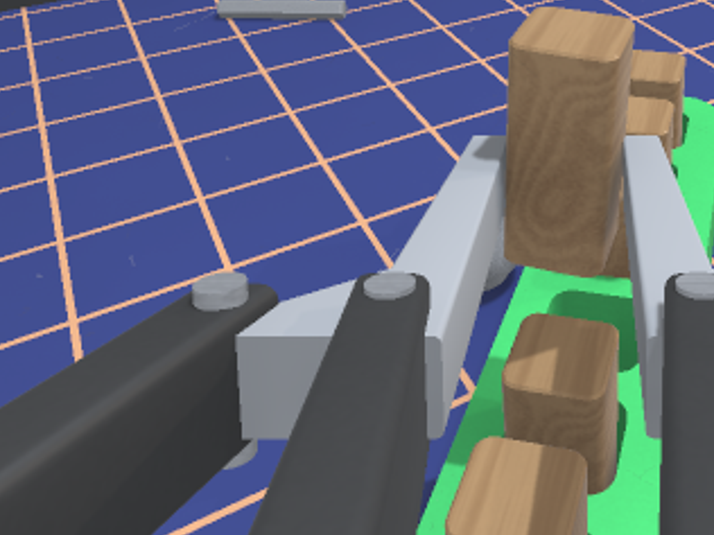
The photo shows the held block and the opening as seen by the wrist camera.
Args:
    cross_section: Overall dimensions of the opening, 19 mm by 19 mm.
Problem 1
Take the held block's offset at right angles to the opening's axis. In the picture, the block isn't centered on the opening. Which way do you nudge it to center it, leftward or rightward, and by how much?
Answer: Rightward, 5 mm
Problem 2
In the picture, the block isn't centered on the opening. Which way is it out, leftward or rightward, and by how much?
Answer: Leftward, 5 mm
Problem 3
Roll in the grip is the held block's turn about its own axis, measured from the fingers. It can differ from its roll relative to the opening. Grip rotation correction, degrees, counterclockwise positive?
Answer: +13°
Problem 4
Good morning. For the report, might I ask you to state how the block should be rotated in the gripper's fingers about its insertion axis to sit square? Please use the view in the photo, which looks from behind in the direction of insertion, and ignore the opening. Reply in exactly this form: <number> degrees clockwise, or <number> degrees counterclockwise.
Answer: 13 degrees counterclockwise
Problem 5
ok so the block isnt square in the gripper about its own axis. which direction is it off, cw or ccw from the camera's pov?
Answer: cw
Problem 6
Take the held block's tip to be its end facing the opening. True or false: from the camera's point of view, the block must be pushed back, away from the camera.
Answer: True
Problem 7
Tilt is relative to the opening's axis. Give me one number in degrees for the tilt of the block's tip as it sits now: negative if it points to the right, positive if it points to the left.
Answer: +3°
